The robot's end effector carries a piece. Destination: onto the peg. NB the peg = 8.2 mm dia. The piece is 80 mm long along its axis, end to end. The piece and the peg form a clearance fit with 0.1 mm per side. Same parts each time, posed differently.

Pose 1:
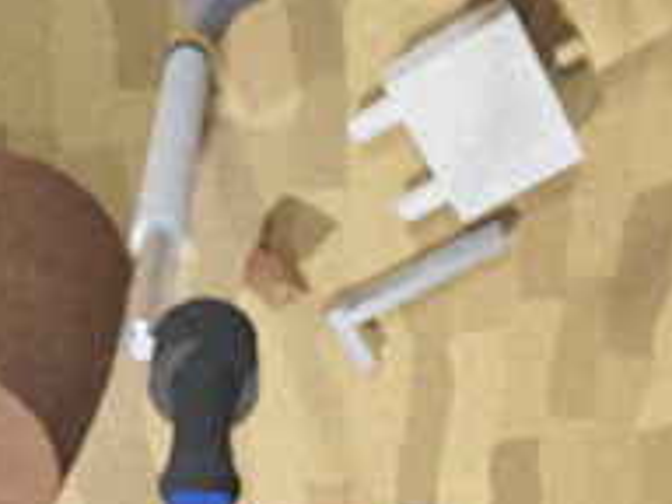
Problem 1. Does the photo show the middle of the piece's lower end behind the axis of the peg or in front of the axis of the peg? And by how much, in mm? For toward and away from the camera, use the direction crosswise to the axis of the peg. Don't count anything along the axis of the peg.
in front, 3.3 mm
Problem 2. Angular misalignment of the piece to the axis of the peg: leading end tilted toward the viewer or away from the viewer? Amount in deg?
away, 0.9 deg
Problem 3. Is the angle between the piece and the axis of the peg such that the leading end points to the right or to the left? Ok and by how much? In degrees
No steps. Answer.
left, 1.0 deg
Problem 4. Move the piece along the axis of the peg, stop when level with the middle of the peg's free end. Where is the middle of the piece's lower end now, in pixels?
[206, 338]

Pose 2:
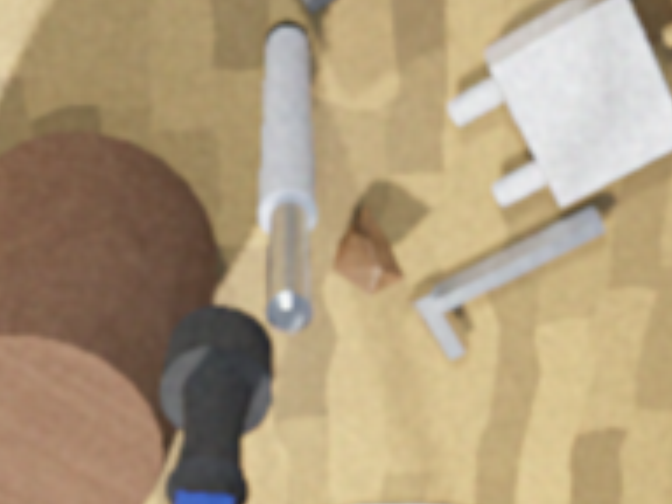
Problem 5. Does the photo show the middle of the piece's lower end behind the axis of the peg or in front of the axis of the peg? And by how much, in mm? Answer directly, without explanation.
behind, 5.2 mm
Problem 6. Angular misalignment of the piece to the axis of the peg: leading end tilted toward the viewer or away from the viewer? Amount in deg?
away, 2.1 deg
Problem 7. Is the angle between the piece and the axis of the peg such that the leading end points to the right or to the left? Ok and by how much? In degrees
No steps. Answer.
right, 0.4 deg
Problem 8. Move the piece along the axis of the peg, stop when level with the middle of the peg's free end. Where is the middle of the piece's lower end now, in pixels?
[221, 342]

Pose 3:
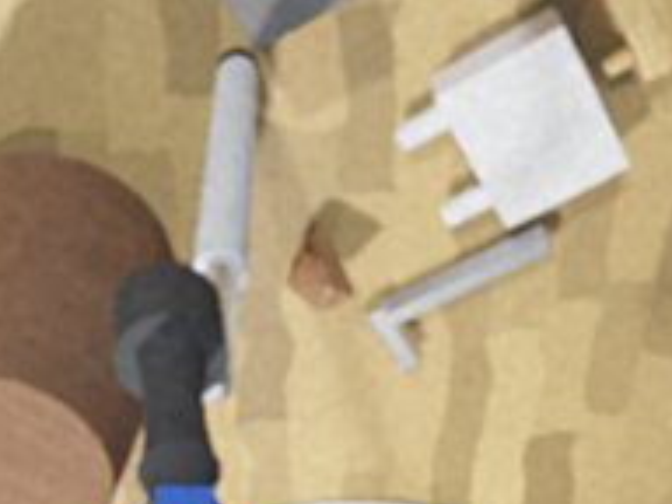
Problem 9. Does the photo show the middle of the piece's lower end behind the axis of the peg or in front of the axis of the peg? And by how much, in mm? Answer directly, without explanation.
in front, 19.1 mm
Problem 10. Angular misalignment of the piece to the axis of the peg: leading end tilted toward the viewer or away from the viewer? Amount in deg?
toward, 1.8 deg
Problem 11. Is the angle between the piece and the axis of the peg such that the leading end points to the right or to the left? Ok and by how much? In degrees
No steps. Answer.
left, 7.5 deg
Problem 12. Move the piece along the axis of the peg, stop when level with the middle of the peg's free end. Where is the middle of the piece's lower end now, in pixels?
[168, 296]

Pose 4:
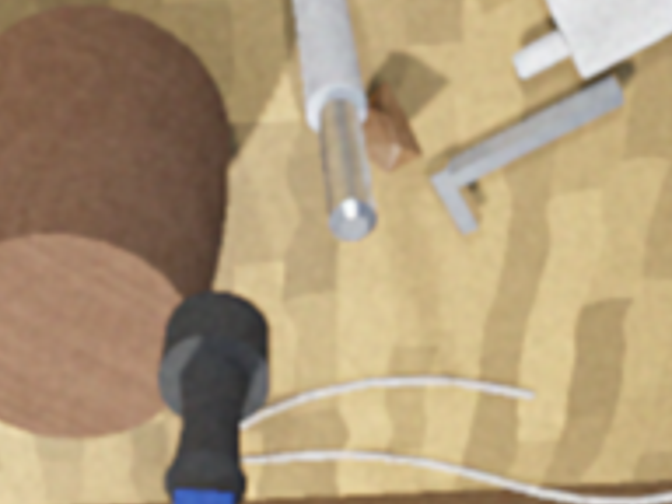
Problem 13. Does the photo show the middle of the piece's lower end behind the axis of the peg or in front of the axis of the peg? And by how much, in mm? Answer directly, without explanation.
behind, 10.9 mm
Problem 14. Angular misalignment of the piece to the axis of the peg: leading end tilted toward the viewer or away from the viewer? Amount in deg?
away, 7.3 deg
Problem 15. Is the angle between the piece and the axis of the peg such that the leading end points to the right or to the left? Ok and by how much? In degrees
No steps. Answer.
right, 1.9 deg
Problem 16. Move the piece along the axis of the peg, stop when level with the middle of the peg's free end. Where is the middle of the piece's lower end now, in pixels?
[218, 291]

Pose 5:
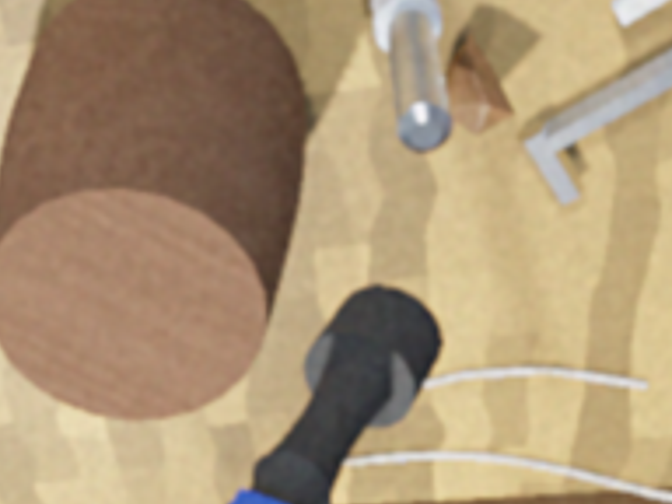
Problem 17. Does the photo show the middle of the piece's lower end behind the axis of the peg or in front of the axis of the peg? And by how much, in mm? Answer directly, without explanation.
behind, 29.1 mm
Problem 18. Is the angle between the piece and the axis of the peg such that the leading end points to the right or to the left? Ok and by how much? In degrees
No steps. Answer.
right, 22.6 deg
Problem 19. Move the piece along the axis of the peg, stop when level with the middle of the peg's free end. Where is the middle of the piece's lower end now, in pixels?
[386, 301]

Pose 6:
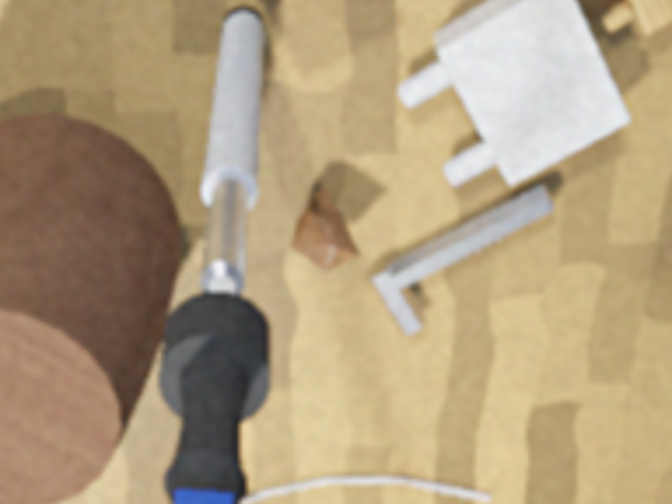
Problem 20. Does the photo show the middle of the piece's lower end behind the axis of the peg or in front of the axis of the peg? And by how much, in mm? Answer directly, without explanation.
0.0 mm
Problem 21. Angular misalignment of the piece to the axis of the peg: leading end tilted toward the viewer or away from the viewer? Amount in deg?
0.0 deg
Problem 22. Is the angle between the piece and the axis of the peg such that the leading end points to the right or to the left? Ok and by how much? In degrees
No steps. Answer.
0.0 deg
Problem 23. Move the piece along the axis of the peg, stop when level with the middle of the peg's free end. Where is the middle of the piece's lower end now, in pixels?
[222, 287]

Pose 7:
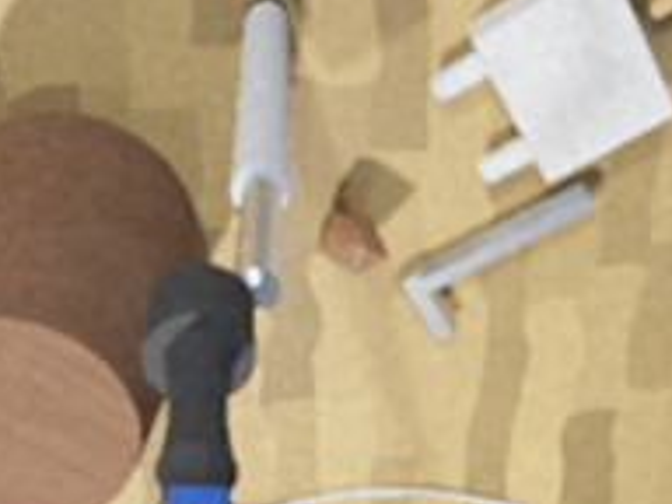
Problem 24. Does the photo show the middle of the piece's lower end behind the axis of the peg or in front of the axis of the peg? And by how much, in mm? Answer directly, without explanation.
behind, 2.3 mm
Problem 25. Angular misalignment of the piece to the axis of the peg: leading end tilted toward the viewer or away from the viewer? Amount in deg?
toward, 5.1 deg
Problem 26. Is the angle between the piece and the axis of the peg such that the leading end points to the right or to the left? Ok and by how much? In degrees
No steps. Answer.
left, 2.8 deg
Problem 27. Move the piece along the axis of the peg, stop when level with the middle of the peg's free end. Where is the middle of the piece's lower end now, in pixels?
[200, 303]

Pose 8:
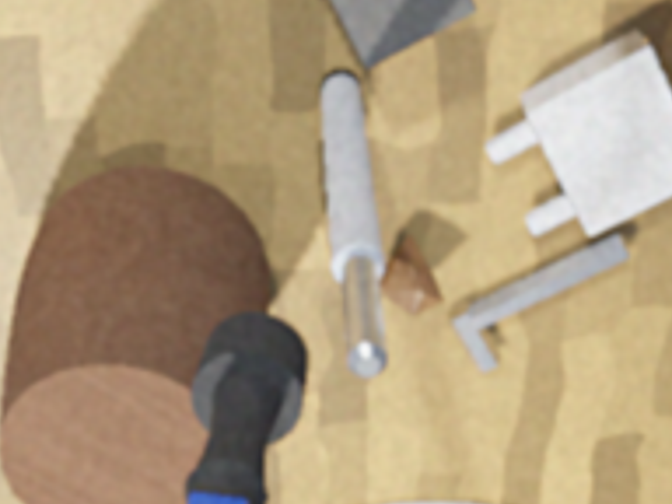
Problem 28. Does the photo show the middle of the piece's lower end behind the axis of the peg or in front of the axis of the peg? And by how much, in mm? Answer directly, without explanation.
in front, 19.8 mm
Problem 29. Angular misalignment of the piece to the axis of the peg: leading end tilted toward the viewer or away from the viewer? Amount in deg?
away, 4.8 deg
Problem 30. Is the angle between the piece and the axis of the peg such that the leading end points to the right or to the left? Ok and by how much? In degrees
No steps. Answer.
right, 5.1 deg
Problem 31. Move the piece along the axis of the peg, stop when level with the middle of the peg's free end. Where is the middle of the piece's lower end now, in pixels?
[259, 284]
